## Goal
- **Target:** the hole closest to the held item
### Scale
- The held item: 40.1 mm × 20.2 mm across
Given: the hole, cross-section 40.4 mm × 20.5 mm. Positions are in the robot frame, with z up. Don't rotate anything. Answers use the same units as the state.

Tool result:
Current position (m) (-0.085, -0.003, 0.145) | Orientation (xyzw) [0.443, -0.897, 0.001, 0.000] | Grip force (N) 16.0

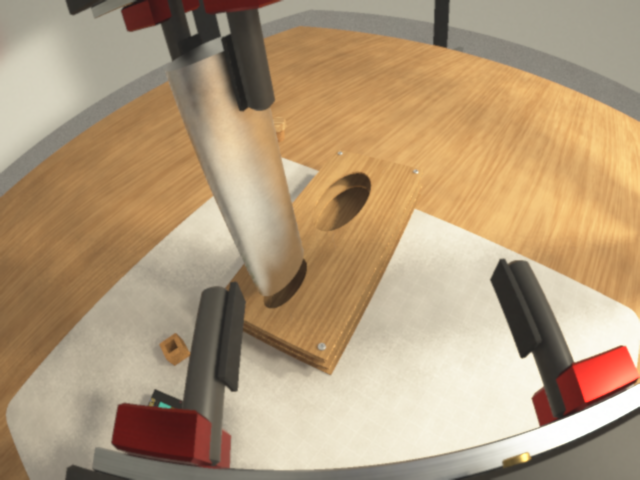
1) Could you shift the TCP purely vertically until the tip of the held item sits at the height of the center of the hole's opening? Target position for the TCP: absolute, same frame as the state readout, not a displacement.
(-0.085, -0.003, 0.131)

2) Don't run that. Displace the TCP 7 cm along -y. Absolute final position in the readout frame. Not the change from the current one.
(-0.085, -0.073, 0.145)
